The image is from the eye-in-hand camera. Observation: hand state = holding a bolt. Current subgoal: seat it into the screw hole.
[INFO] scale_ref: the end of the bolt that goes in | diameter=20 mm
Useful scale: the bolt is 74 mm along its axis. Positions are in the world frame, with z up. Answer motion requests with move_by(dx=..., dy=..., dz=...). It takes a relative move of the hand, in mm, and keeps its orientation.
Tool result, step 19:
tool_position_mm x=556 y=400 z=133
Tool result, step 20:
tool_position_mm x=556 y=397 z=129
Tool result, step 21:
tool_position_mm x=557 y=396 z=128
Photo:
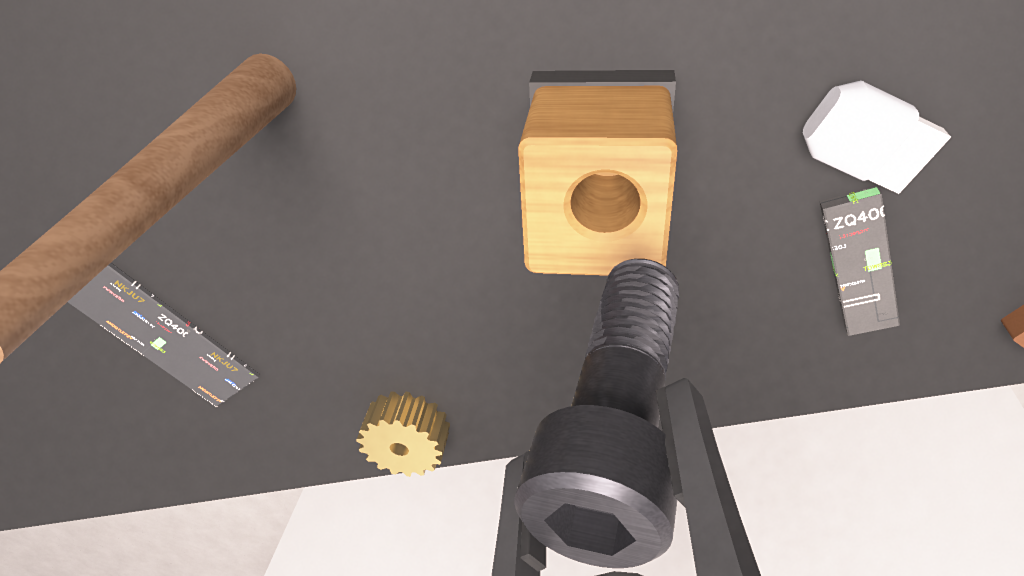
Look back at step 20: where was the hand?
x=556 y=397 z=129
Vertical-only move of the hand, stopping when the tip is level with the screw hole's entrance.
move_by(dx=0, dy=0, dz=-30)
